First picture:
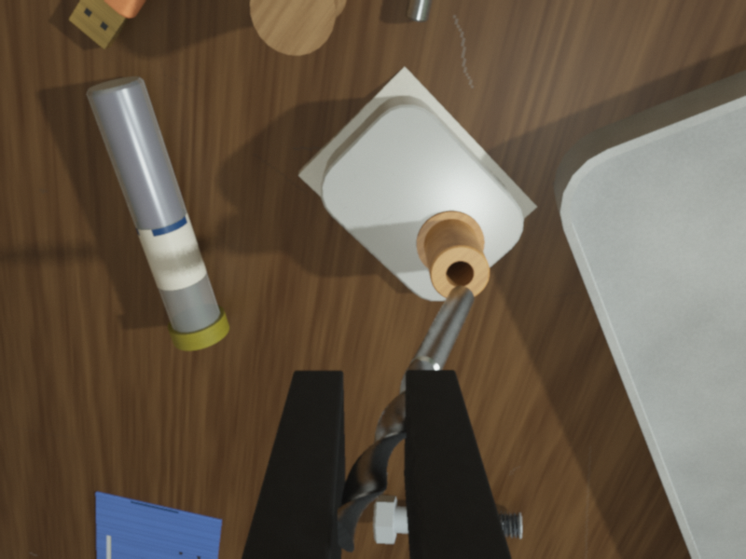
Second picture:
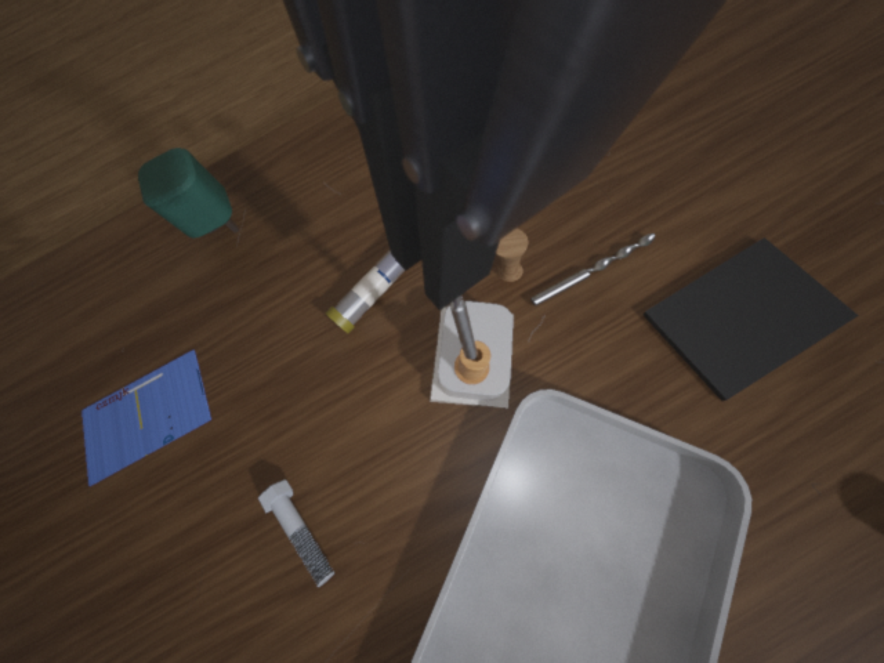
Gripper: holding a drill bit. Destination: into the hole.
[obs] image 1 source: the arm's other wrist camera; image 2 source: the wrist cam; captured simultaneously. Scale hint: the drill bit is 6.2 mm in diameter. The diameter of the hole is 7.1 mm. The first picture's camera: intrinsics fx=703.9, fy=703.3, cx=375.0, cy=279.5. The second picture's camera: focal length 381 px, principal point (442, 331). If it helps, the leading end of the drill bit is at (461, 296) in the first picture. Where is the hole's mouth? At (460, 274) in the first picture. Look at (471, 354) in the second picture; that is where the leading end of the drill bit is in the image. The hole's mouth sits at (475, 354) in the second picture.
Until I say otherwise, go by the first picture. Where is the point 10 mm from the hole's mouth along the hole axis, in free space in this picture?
(465, 289)
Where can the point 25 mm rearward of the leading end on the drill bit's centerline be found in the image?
(438, 342)
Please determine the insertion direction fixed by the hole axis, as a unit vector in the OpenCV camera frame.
[-0.01, -0.38, 0.93]
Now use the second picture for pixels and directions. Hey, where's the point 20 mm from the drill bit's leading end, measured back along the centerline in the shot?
(464, 330)
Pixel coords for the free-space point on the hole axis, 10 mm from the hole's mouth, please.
(477, 348)
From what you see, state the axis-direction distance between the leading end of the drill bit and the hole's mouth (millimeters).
6.7
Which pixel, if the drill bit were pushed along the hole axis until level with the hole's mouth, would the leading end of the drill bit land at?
(470, 358)
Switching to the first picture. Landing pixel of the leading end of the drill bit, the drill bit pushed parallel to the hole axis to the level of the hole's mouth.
(458, 286)
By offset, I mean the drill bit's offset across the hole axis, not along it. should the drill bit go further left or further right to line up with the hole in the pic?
further right
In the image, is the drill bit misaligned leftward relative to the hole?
Yes
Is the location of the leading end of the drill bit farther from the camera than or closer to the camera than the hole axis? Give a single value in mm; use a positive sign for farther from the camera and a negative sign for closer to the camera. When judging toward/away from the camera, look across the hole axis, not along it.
+3.0
